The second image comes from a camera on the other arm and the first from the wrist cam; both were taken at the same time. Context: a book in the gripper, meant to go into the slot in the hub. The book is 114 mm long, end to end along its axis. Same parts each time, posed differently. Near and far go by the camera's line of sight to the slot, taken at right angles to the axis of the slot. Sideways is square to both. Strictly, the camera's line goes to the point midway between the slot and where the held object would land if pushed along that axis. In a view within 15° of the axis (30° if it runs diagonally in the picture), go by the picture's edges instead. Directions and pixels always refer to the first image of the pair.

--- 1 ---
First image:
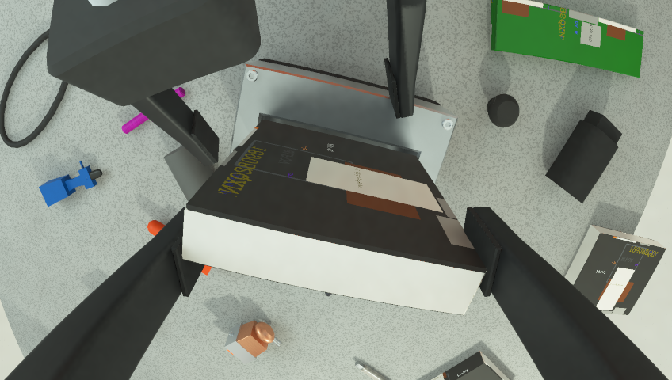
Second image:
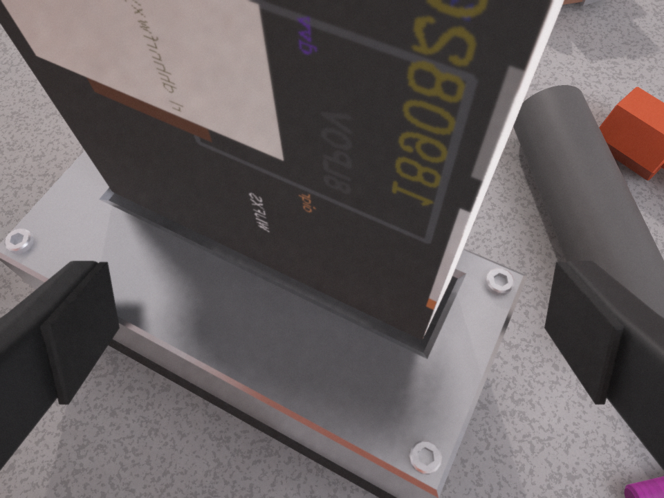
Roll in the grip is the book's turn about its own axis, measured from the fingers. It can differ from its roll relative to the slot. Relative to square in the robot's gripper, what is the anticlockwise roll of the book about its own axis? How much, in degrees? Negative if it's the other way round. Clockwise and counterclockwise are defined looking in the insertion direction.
-13.8
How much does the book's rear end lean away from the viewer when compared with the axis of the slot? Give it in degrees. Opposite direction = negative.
-0.2
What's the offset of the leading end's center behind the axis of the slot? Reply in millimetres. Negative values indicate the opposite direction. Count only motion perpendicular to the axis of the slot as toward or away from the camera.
0
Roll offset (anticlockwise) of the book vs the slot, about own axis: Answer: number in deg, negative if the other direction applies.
0.0
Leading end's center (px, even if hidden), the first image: [336, 151]
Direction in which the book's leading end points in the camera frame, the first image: [0.00, -0.40, 0.92]

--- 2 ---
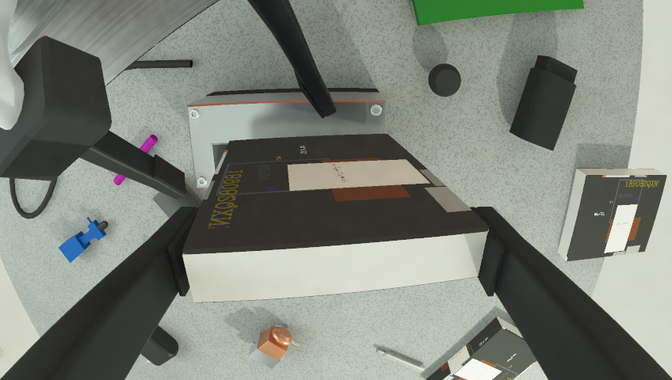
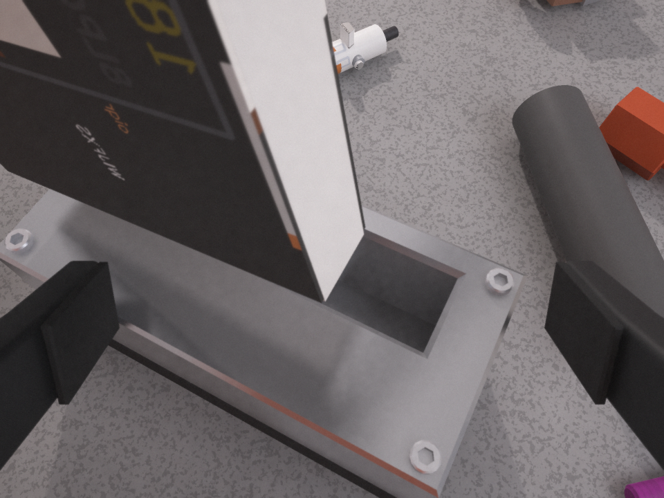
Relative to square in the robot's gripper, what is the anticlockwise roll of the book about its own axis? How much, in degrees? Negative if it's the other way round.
0.0
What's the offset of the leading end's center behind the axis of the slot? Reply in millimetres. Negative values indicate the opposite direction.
-16
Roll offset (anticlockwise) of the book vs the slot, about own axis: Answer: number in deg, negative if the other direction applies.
0.0
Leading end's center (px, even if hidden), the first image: [309, 151]
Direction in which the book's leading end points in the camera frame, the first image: [-0.15, -0.40, 0.91]
